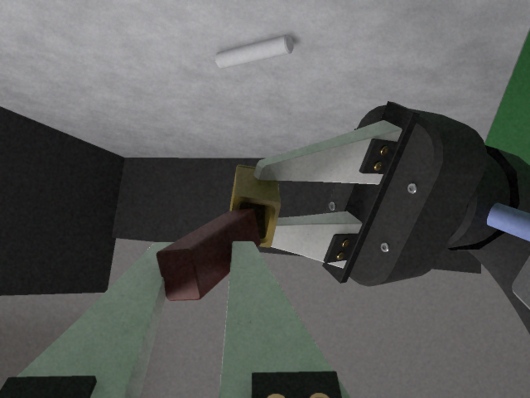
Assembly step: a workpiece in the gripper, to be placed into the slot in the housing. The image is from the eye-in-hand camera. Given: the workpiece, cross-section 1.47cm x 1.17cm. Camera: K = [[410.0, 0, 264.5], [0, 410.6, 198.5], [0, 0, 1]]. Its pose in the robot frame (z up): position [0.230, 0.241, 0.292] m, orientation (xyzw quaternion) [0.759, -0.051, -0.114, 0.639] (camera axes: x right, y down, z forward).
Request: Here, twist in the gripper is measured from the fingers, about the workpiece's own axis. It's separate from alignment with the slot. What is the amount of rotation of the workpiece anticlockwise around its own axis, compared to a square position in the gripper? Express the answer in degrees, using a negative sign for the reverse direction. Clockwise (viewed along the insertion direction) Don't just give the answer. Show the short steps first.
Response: Across its tip, its midline runs from (240, 210) to (247, 245)
Square in the fingers, that would run from (243, 210) to (244, 245)
So it's rolled about 11° anticlockwise
Final answer: +11
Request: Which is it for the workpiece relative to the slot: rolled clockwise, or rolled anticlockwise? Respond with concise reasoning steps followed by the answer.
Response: Across its tip, its midline runs from (240, 210) to (247, 245)
Matched to the slot, that would run from (247, 211) to (240, 244)
So it's rolled about 25° anticlockwise
Final answer: anticlockwise
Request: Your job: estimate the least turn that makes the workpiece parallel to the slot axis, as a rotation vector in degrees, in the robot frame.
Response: [15, 9, -19]
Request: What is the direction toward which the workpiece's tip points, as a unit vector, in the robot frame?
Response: [0.09, -0.92, -0.39]
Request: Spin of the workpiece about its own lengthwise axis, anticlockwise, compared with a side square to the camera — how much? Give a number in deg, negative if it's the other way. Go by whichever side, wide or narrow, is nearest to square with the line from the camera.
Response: -27
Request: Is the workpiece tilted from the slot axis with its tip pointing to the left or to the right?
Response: right
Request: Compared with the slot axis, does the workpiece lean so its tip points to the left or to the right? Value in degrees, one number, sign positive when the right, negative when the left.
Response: +21
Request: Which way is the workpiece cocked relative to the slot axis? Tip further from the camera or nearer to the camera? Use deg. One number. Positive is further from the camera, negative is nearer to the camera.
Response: +14
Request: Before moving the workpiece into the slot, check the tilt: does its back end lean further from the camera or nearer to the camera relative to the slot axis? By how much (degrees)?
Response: nearer, 14°
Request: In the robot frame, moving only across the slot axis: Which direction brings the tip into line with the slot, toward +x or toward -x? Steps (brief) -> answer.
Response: Move to the right ≈ 3.5 mm, along [0.96, -0.26, -0.09]
Move further from the camera ≈ 0.3 mm, along [-0.09, -0.60, 0.80]
x: 3.5 × 0.96 + 0.3 × -0.09 = 3.3 mm
Final answer: +x
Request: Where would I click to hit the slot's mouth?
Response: (253, 222)
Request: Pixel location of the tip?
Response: (243, 228)
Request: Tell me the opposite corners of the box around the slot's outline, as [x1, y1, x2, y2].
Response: [234, 203, 272, 241]
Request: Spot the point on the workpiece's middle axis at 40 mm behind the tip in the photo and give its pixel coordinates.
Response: (191, 266)
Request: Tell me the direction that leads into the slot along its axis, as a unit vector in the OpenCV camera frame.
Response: [-0.02, -0.47, 0.88]
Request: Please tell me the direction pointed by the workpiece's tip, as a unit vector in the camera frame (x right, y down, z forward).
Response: [0.34, -0.21, 0.92]
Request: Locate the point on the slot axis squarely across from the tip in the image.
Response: (253, 229)
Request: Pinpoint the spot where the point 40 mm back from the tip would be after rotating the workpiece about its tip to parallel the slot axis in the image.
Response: (241, 301)
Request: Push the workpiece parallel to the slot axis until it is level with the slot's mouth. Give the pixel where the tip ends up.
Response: (244, 221)
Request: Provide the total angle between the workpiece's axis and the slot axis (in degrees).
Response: 26°
